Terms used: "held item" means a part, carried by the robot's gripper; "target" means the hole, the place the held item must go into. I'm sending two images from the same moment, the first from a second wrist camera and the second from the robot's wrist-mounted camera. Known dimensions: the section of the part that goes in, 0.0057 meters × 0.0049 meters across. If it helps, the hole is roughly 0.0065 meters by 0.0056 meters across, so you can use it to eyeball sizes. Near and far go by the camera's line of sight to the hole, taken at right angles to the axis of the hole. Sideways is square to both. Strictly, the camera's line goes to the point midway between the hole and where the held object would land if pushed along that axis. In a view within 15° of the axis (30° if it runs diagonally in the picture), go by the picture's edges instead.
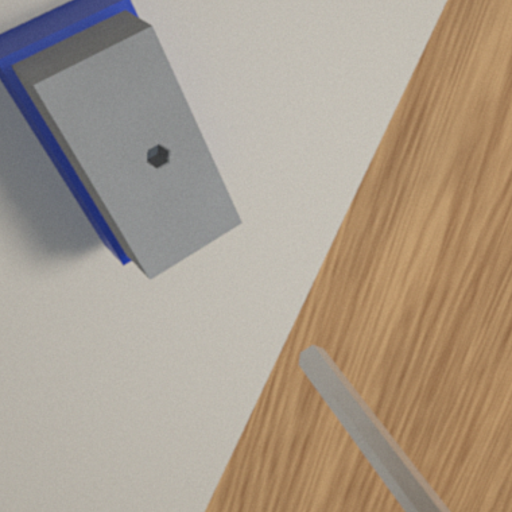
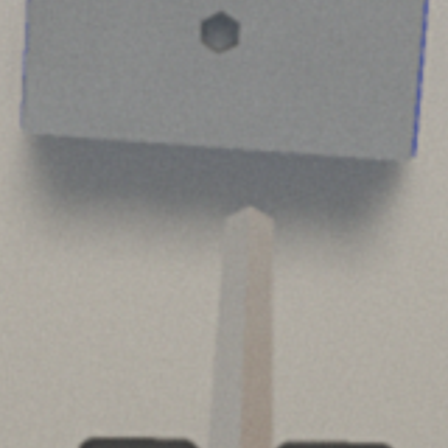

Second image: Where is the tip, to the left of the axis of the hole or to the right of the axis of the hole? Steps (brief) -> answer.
Tip at [249, 230], hole at [219, 34]
Gap along the axis ≈ 84.3 mm
Pushed straight in, it lands at [251, 99]
Its miss has a component of 31.6 px to the right
Scale that way ≈ 6.57 px/mm
Offset = 31.6 / 6.57 = 4.8 mm
Answer: right
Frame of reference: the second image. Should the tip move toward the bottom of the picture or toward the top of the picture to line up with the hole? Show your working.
Tip at [249, 230], hole at [219, 34]
Gap along the axis ≈ 84.3 mm
Pushed straight in, it lands at [251, 99]
Its miss has a component of 65.2 px toward the bottom of the picture
Scale that way ≈ 6.49 px/mm
Offset = 65.2 / 6.49 = 10.0 mm
Answer: up
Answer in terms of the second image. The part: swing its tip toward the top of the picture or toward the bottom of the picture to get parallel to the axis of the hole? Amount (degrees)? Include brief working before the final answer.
Tip at [249, 230]
30 mm back along its center line: [244, 357]
If it were straight, that would be at [247, 313]
The difference has a component of 44.7 px toward the bottom of the picture
At about 11.28 px/mm, that's 44.7 / 11.28 = 4.0 mm
Its rear end leans asin(4.0 / 30) = 8° that way, so its tip points toward the top of the picture
Answer: down, 8 degrees
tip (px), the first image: [310, 355]
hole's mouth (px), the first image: [158, 157]
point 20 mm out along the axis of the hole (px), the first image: [193, 185]
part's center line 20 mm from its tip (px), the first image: [358, 419]
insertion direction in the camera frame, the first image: [-0.63, -0.48, 0.61]
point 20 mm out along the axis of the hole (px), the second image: [216, 51]
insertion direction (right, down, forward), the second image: [0.07, -0.12, 0.99]
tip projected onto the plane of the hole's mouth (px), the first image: [134, 193]
